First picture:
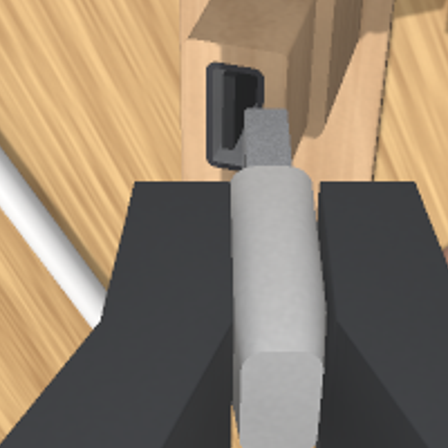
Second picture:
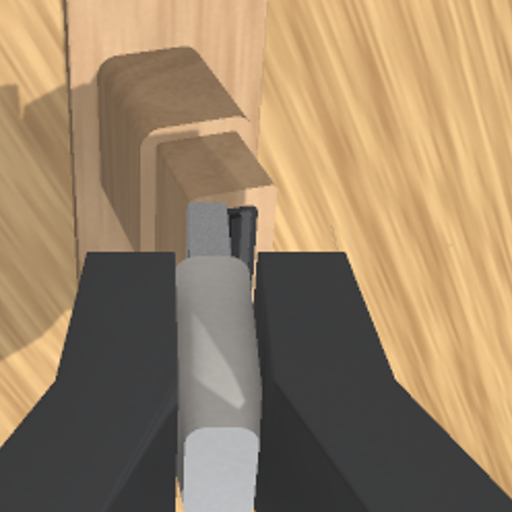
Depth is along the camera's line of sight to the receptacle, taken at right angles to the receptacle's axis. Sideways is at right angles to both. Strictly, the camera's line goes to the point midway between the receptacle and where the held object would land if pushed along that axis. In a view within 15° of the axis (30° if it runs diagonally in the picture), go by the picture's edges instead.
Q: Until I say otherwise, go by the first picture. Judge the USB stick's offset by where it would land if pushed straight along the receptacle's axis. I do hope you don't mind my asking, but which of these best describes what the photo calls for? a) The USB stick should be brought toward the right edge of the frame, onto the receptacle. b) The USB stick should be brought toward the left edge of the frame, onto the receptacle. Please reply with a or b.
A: b
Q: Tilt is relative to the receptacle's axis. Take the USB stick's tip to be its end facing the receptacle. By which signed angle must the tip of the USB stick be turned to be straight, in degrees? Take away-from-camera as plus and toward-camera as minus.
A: -7°
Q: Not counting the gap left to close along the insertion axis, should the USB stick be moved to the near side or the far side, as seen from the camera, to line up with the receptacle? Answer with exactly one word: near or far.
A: near
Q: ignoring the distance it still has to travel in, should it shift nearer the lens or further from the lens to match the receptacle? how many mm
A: nearer the lens, 1.9 mm
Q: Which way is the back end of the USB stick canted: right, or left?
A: It's canted right.
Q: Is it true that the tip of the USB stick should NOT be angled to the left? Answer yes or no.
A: yes
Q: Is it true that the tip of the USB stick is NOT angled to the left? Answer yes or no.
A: no
